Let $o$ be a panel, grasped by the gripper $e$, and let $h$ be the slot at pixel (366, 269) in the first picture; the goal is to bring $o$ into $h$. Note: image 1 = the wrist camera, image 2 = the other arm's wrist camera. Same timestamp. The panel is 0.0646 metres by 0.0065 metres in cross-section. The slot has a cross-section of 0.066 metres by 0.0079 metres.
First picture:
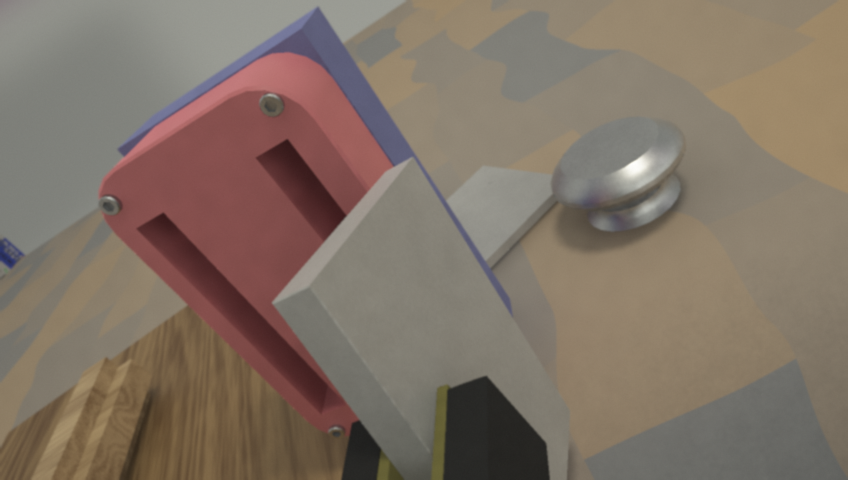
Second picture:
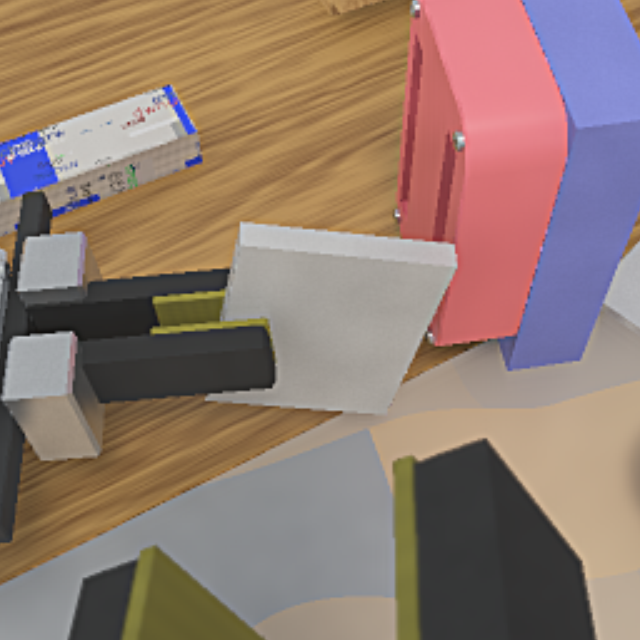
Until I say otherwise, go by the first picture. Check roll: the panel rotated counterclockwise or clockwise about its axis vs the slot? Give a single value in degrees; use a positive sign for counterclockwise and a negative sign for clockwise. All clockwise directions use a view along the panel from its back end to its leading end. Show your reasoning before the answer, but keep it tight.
Across its leading end, its midline runs from (470, 303) to (497, 292)
Matched to the slot, that would run from (469, 302) to (497, 292)
So it's rolled about 2° counterclockwise
Answer: 2
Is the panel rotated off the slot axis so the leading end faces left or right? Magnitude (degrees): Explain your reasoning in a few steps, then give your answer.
Leading end at (483, 297)
30 mm back along its center line: (453, 395)
If it were straight, that would be at (495, 413)
The difference has a component of 42.5 px left
At about 6.2 px/mm, that's 42.5 / 6.2 = 6.9 mm
Its back end leans asin(6.9 / 30) = 13° that way, so its leading end points right
Answer: Right, 13°
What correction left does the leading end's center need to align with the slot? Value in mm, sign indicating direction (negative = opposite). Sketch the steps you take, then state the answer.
Leading end at (483, 297), slot at (366, 269)
Gap along the axis ≈ 9.3 mm
Pushed straight in, it lands at (480, 270)
Its miss has a component of 113.9 px right
Scale that way ≈ 4.61 px/mm
Offset = 113.9 / 4.61 = 24.7 mm
Answer: 24.7
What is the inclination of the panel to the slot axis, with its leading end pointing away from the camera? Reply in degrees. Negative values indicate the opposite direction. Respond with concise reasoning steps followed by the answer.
If it were straight, the panel would be seen about 39° from end-on
It's seen about 33° from end-on
Its back end leans 39 - 33 = 6° towards the camera, so its leading end points away from the camera
Answer: 6
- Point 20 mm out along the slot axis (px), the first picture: (356, 330)
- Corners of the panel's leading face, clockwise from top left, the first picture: (386, 171), (413, 156), (570, 410), (543, 417)
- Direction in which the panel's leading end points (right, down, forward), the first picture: [0.24, -0.44, 0.86]
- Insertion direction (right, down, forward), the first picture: [0.02, -0.54, 0.84]
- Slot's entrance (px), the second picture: (438, 231)
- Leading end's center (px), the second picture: (417, 337)
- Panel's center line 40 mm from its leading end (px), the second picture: (253, 322)
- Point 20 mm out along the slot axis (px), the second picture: (358, 242)
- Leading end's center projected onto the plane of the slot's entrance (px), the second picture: (454, 331)
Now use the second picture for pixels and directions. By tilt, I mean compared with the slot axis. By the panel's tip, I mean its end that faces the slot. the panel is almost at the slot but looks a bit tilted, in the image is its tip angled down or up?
its tip is angled down.
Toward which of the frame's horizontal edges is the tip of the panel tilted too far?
Toward the bottom edge
